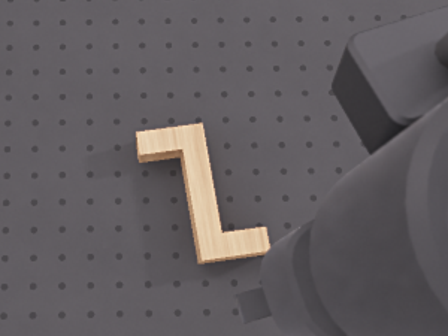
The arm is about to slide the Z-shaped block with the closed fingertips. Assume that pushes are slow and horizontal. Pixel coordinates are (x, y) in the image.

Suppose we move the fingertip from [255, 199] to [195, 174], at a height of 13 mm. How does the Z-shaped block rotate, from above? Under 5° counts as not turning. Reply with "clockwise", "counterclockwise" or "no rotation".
counterclockwise
